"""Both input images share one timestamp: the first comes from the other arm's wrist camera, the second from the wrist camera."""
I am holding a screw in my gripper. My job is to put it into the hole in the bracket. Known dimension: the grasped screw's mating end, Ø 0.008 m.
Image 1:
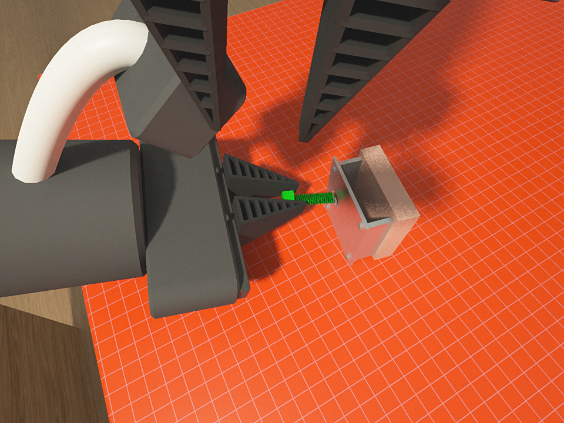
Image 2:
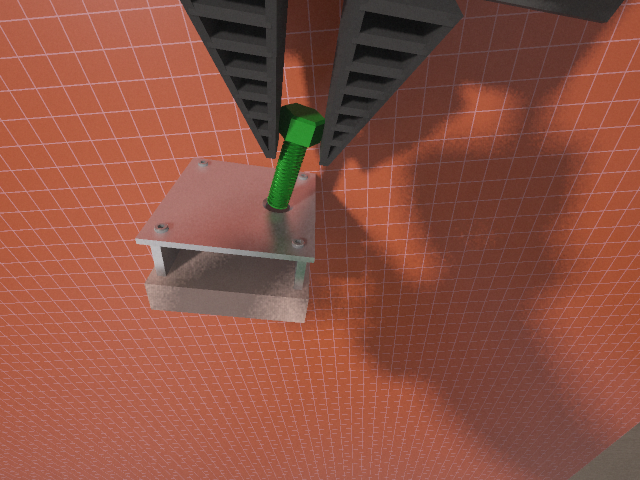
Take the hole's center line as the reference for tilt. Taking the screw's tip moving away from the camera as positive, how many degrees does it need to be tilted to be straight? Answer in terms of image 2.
-3°

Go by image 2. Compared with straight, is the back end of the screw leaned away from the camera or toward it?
Toward the camera

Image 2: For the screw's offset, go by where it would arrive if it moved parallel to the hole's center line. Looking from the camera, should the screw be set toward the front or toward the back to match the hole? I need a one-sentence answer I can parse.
It should be set toward the back.

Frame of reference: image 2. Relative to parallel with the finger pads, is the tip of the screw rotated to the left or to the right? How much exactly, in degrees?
left, 10 deg

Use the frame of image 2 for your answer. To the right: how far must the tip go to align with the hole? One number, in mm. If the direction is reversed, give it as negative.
0

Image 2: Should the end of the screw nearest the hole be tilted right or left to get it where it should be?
right

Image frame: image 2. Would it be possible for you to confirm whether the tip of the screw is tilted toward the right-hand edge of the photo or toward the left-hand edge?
It is tilted toward the left-hand edge.
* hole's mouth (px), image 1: (334, 198)
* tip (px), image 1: (332, 197)
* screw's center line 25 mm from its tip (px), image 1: (295, 200)
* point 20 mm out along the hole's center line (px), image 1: (307, 205)
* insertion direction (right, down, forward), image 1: [0.96, -0.24, 0.12]
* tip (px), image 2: (277, 203)
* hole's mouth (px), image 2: (278, 204)
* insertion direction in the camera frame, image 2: [-0.15, 0.78, 0.61]
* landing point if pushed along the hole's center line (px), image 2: (277, 207)
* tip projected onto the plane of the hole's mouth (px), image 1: (335, 196)
